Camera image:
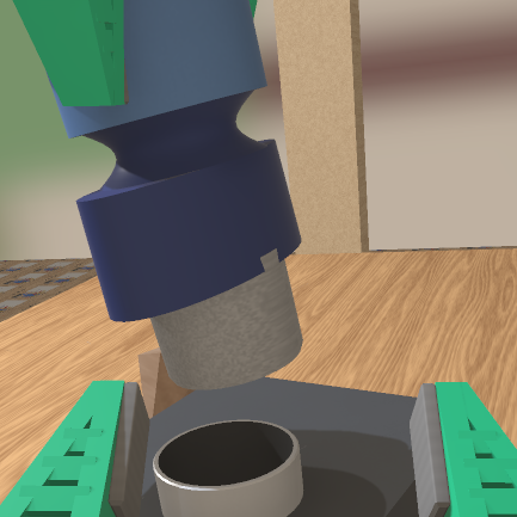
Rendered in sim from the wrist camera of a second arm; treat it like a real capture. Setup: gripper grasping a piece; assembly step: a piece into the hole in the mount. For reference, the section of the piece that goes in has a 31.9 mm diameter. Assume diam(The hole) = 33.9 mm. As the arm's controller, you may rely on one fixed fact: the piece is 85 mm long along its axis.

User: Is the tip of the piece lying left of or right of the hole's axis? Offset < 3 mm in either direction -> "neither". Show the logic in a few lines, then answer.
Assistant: Tip at (236, 361), hole at (225, 451)
Gap along the axis ≈ 24.4 mm
Pushed straight in, it lands at (249, 454)
Its miss has a component of 22.8 px right
Scale that way ≈ 4.05 px/mm
Offset = 22.8 / 4.05 = 5.6 mm
Answer: right
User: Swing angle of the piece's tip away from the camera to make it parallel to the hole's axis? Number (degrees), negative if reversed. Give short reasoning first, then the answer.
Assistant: If it were straight, the piece would be seen about 70° from end-on
It's seen about 71° from end-on
Its tail end leans 71 - 70 = 1° away from the camera, so its tip points toward the camera
Answer: 1
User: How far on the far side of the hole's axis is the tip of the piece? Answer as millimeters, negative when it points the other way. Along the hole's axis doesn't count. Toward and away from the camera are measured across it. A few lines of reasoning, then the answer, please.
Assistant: Tip at (236, 361), hole at (225, 451)
Gap along the axis ≈ 24.4 mm
Pushed straight in, it lands at (249, 454)
Its miss has a component of 6.4 px toward the camera
Scale that way ≈ 1.86 px/mm
Offset = 6.4 / 1.86 = 3.4 mm
Answer: -3.4
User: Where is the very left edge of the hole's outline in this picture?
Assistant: (158, 460)
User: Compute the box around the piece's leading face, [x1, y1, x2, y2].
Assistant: [173, 335, 300, 389]
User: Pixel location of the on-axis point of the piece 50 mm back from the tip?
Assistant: (173, 131)
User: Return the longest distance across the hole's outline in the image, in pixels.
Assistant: 136 px
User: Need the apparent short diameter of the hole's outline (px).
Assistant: 62 px
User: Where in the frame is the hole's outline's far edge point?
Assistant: (222, 422)
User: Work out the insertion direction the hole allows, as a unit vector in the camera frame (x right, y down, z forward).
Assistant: [0.10, 0.89, 0.44]
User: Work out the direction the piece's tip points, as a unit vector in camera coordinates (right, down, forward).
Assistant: [0.23, 0.88, 0.42]
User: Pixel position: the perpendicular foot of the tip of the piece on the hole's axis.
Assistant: (212, 359)
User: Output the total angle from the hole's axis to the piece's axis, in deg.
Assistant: 7 degrees
